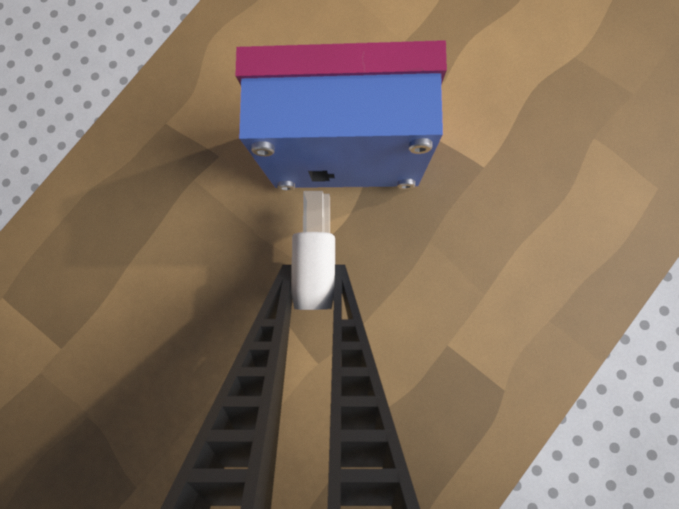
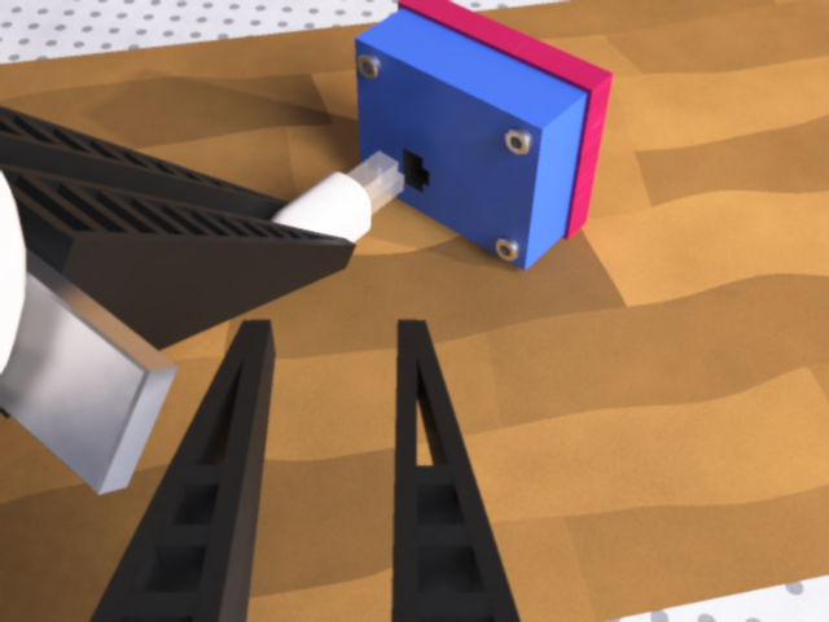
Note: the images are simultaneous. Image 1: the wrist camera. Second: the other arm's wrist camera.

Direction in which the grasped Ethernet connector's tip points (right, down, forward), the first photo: [0.00, -0.99, 0.12]
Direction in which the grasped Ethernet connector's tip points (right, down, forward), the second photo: [0.64, -0.57, 0.52]
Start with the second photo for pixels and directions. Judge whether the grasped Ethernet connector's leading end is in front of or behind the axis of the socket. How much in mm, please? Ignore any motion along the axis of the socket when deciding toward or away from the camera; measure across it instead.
2.4 mm in front
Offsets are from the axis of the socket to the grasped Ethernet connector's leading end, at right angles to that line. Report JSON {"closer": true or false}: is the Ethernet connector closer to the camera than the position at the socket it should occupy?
{"closer": true}
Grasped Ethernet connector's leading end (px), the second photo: (388, 172)
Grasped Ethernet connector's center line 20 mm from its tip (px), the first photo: (313, 250)
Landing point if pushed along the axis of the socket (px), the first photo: (314, 172)
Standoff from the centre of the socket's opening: 8.5 mm
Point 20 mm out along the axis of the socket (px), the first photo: (318, 228)
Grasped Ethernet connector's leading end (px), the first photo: (314, 195)
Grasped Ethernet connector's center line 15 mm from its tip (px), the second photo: (350, 201)
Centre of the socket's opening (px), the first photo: (319, 176)
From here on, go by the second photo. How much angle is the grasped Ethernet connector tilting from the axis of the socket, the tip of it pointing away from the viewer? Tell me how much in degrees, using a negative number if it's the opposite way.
0.0
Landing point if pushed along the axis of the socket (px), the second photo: (409, 157)
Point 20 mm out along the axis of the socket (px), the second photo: (363, 208)
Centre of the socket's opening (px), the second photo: (412, 170)
